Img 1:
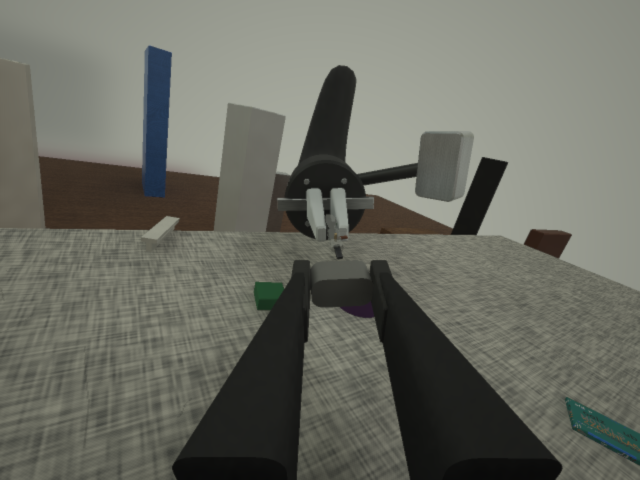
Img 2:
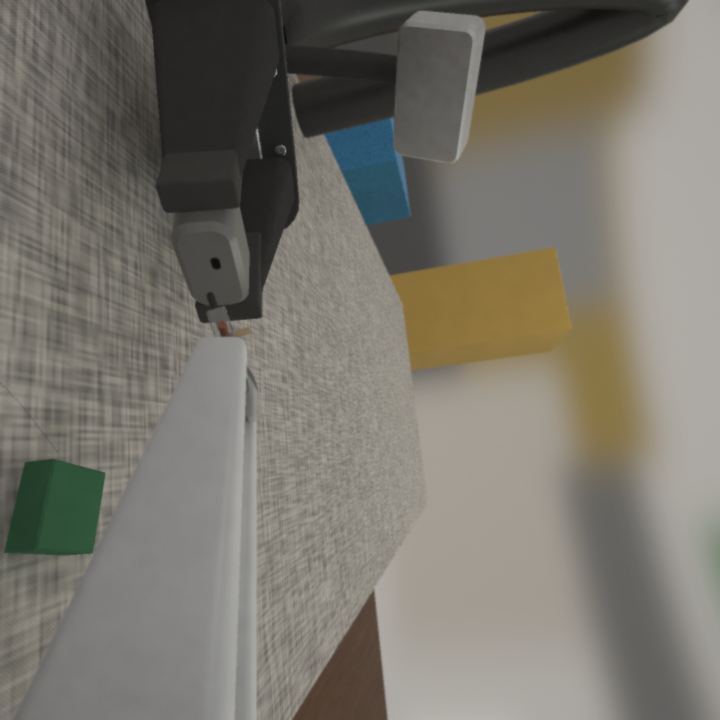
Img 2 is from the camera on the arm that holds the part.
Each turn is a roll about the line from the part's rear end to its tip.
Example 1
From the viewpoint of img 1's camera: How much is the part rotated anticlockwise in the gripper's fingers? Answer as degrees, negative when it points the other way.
0
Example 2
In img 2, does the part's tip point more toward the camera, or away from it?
away
